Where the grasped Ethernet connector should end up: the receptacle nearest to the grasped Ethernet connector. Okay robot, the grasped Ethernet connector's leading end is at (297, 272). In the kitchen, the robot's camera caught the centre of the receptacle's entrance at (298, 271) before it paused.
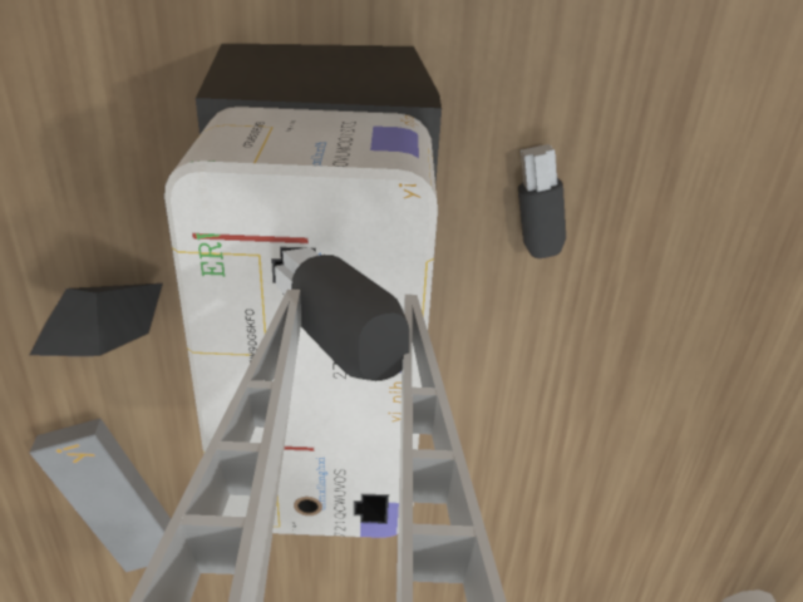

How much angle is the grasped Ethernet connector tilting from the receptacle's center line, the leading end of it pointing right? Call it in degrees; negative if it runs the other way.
-24

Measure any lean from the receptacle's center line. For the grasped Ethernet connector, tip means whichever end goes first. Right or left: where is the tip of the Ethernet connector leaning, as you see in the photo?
left

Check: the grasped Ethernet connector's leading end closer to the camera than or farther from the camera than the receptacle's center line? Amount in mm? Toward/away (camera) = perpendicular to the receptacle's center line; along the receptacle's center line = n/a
Closer, 1.4 mm

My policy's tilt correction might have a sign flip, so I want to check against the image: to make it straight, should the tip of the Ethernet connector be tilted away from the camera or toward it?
The tip should be tilted toward the camera.

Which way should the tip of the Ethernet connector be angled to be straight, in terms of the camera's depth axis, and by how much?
Toward the camera, 20°

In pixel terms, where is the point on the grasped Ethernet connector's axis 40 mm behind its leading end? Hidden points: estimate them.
(369, 334)

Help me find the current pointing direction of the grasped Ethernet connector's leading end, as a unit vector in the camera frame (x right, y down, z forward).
[-0.45, -0.31, 0.84]

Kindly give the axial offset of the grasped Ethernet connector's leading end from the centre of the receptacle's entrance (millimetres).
2.7 mm

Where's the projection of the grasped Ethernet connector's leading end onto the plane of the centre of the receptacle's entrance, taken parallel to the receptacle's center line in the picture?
(299, 266)

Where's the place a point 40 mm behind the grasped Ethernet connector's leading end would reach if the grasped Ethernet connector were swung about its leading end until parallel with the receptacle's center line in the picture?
(269, 381)
